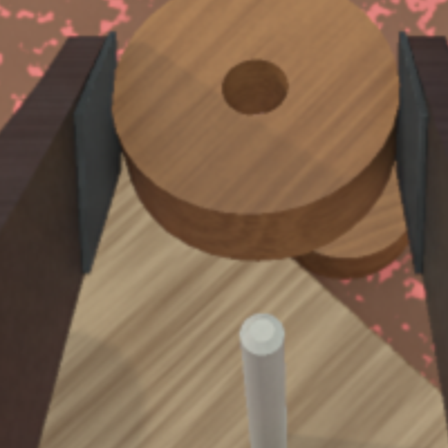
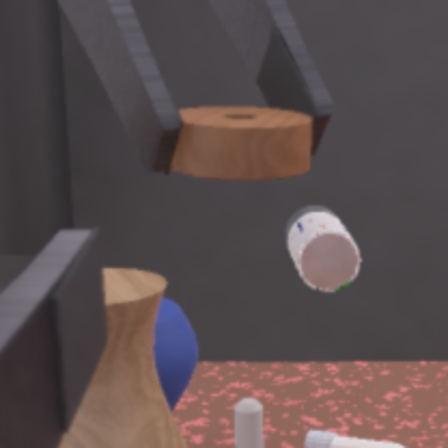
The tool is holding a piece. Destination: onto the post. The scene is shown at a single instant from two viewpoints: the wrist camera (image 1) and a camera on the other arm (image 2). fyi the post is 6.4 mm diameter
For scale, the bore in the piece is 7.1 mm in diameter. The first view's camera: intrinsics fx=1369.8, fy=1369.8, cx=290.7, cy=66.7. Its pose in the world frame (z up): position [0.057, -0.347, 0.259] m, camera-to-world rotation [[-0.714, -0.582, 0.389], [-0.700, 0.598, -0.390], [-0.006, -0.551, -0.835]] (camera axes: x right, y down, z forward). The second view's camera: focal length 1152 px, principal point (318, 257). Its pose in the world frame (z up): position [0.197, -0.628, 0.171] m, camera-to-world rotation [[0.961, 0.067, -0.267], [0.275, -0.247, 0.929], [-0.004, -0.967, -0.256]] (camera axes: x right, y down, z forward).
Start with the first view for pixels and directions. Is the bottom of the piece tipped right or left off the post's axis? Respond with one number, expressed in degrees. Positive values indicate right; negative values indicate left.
2
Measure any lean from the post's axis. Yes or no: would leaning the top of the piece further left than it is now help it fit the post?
no
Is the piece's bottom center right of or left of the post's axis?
Right
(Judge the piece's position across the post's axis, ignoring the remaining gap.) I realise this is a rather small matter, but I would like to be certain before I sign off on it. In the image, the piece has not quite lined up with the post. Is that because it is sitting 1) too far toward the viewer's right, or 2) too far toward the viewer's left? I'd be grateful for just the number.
1
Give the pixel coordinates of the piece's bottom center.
(261, 140)
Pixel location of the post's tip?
(261, 330)
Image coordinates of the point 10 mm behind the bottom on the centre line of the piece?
(255, 90)
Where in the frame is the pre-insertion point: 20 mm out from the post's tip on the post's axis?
(258, 270)
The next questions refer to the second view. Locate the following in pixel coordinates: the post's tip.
(248, 401)
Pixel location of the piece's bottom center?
(239, 166)
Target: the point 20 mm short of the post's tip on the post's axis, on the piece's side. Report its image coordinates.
(246, 316)
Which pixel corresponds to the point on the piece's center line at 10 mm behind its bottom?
(240, 119)
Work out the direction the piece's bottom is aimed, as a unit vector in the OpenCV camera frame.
[-0.04, 0.97, 0.26]
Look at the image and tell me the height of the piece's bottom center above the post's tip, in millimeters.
54
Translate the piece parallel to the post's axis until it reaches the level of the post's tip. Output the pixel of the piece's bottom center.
(244, 402)
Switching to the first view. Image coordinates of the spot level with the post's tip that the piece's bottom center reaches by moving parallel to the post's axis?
(270, 328)
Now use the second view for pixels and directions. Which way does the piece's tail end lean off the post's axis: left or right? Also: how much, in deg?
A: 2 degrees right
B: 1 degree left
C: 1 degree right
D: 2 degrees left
A
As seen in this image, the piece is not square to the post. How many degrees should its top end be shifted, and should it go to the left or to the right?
2 degrees, to the left
